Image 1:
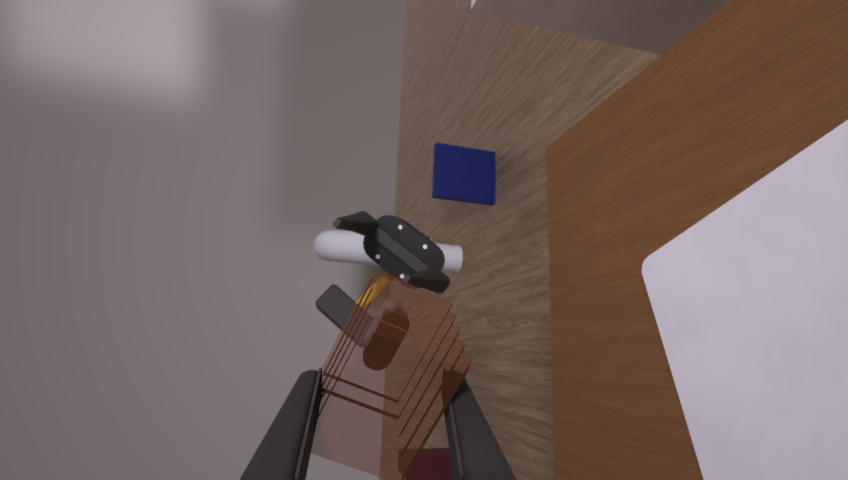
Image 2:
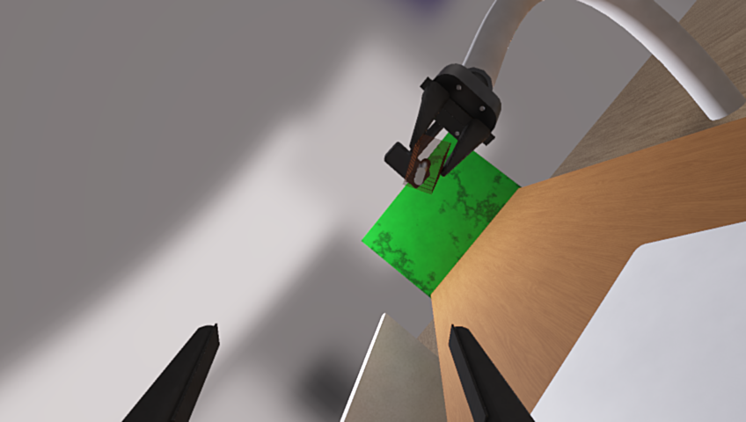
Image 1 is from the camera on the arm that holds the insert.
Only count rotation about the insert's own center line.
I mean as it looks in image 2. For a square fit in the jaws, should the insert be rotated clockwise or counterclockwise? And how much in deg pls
clockwise, 24.3°
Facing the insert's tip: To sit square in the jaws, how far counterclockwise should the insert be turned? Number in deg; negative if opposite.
-24.3
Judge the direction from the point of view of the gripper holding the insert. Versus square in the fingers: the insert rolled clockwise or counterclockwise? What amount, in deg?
clockwise, 24.3°
